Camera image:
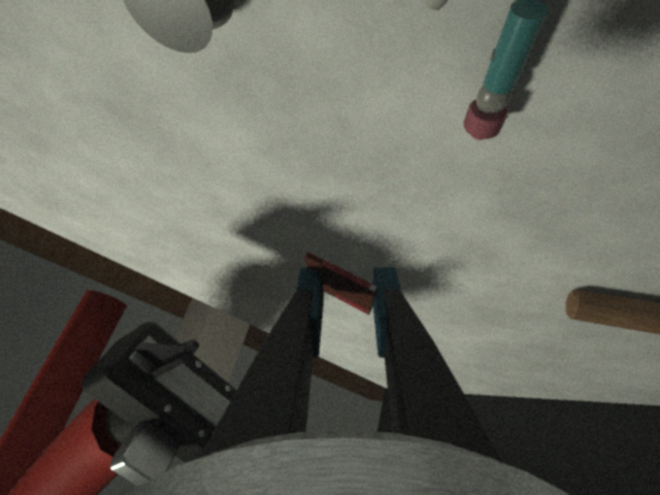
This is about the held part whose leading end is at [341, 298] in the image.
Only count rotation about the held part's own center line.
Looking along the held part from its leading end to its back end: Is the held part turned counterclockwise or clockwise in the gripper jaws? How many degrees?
counterclockwise, 28.1 degrees
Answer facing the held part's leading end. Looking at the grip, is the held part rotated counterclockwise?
yes
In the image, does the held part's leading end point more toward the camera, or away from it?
away
